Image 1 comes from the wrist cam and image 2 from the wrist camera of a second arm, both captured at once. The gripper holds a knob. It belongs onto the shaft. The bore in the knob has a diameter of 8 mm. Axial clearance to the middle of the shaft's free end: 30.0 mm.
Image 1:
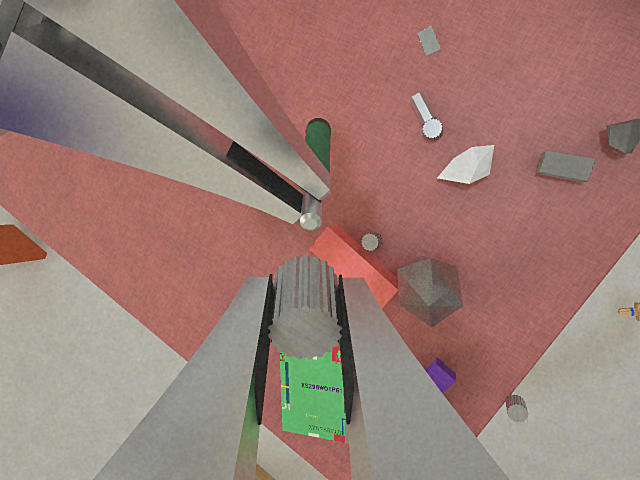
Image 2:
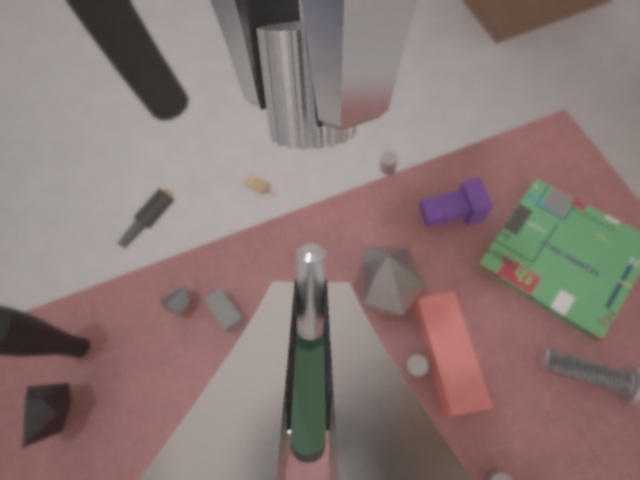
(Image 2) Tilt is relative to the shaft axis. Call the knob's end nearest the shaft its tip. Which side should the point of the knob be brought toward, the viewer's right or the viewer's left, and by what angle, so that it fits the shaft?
The viewer's left, 4.5°

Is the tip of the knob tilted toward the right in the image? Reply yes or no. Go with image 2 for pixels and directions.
yes

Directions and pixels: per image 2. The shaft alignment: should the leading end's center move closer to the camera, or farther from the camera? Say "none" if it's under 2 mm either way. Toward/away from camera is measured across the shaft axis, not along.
none
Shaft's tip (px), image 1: (310, 224)
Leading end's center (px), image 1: (305, 281)
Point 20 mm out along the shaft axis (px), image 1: (307, 259)
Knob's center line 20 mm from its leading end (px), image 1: (305, 330)
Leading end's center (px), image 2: (313, 134)
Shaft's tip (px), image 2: (311, 248)
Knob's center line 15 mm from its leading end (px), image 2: (308, 59)
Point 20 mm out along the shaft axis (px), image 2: (312, 176)
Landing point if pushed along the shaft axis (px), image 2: (311, 248)
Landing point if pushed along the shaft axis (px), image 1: (310, 224)

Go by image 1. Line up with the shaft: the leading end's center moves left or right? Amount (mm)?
0 mm
